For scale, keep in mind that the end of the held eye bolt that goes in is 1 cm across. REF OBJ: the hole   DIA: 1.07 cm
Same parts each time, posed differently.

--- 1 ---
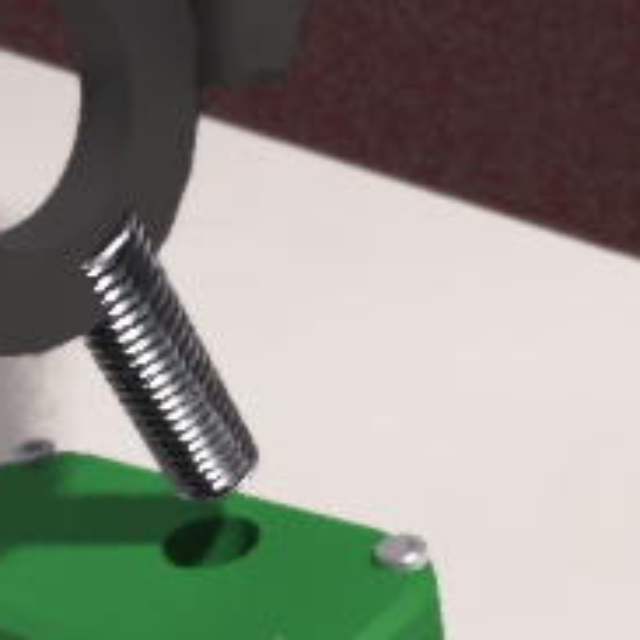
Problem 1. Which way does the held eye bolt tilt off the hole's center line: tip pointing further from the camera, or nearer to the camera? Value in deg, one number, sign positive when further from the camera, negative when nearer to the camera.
+20

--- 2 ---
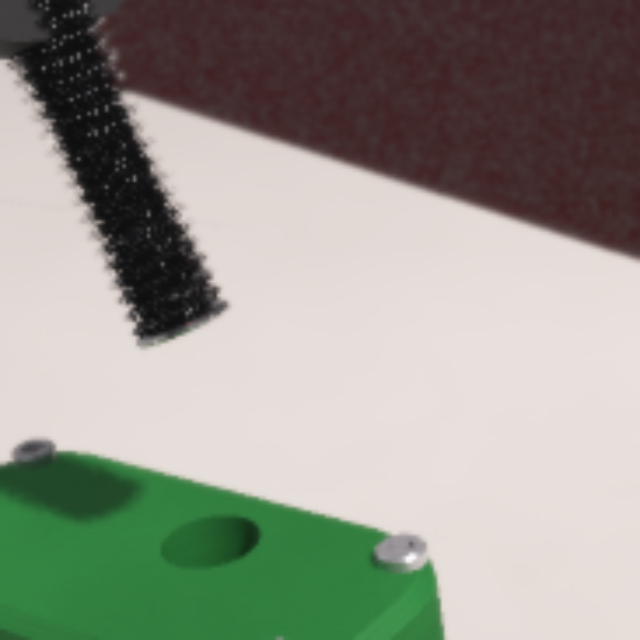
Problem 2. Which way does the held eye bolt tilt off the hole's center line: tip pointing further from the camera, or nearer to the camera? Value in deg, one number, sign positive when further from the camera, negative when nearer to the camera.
-15

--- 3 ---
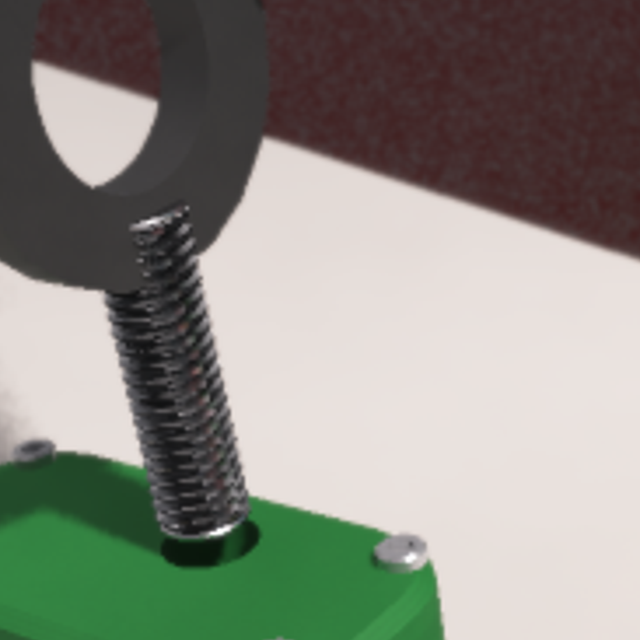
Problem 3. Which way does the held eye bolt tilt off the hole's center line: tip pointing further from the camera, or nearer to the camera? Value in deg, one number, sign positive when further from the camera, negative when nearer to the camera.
0

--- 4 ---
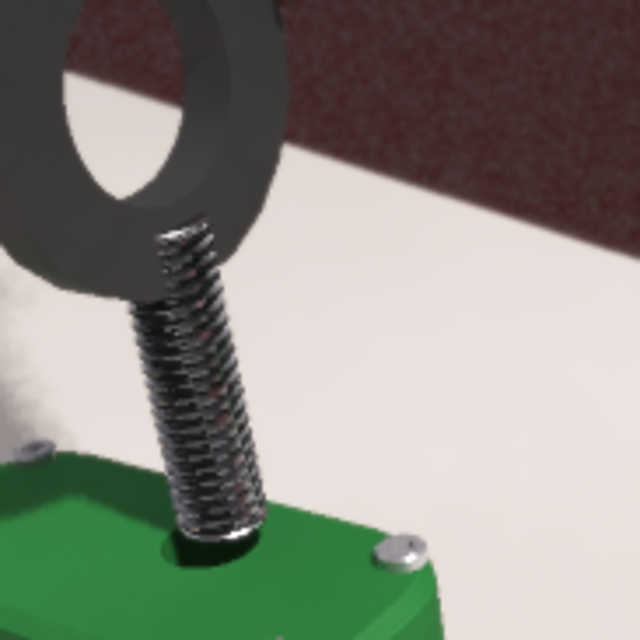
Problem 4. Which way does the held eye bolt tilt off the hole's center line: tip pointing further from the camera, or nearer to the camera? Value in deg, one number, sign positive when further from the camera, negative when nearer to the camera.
0

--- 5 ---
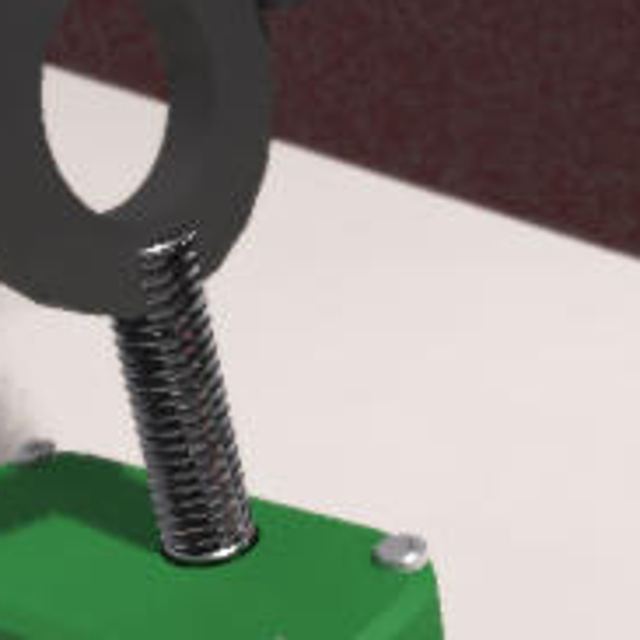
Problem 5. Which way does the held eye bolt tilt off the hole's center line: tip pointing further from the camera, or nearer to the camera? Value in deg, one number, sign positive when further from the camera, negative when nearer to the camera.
0

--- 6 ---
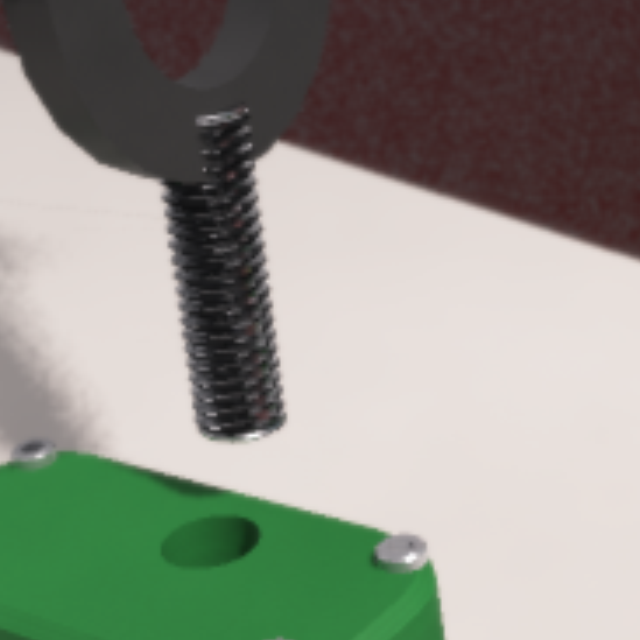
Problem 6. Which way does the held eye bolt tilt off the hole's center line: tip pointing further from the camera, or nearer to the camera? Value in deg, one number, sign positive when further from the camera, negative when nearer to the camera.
-2

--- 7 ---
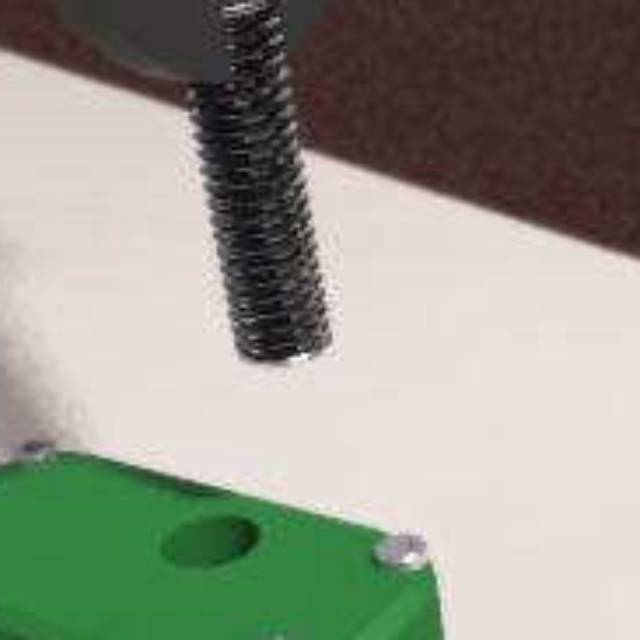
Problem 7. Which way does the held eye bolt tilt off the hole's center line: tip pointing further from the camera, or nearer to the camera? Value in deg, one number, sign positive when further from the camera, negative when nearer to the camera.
0

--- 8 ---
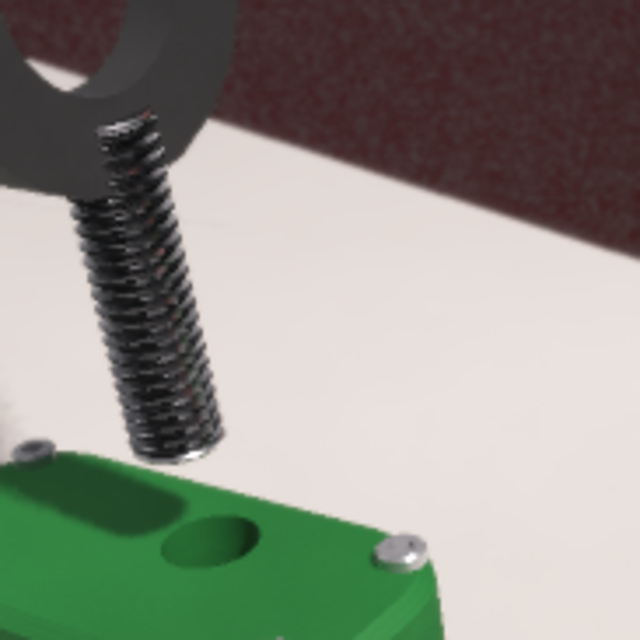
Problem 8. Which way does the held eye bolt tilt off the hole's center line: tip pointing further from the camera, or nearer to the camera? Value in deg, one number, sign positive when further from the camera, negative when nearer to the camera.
-1
